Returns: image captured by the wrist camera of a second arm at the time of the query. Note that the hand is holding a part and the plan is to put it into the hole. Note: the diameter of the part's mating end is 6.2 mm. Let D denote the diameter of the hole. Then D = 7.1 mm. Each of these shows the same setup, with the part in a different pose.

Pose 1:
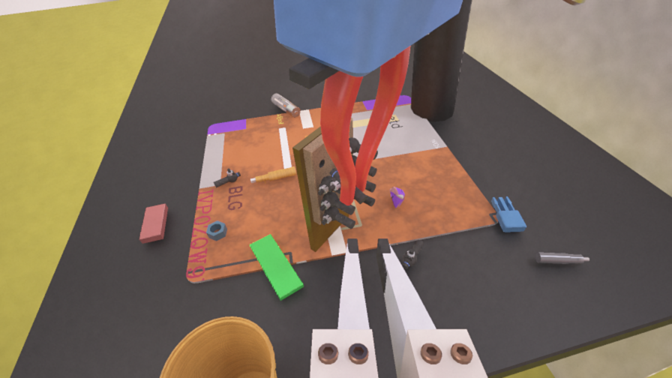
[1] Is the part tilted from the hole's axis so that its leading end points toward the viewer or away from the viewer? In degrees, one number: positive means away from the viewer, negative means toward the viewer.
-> -8

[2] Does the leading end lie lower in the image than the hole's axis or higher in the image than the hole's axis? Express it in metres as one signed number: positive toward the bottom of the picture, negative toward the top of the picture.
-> +0.0019

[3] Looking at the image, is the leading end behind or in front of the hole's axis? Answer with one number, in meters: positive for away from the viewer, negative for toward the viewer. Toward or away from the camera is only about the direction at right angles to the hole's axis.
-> -0.0003
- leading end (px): (332, 171)
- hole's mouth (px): (321, 163)
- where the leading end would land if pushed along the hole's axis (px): (320, 165)
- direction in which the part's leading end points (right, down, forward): [-0.69, -0.66, 0.30]

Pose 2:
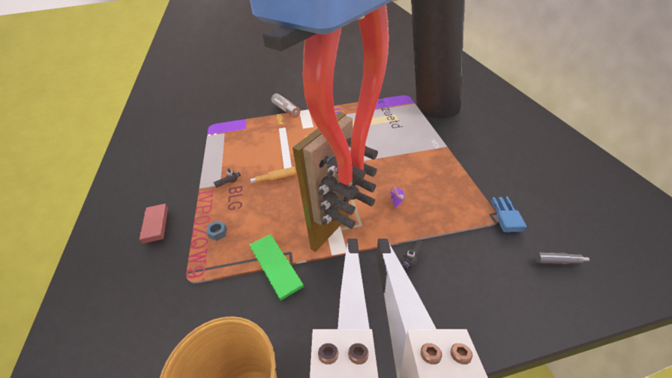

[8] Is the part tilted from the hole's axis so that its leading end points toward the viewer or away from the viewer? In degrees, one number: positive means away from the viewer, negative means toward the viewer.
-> -11

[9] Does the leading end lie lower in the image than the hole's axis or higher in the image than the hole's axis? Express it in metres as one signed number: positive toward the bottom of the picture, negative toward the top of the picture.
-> -0.0043

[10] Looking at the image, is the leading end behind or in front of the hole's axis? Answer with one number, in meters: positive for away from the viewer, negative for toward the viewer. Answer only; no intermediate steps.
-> +0.0007
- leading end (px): (325, 159)
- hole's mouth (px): (321, 163)
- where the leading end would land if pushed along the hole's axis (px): (324, 159)
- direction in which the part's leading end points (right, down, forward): [-0.87, -0.40, 0.30]
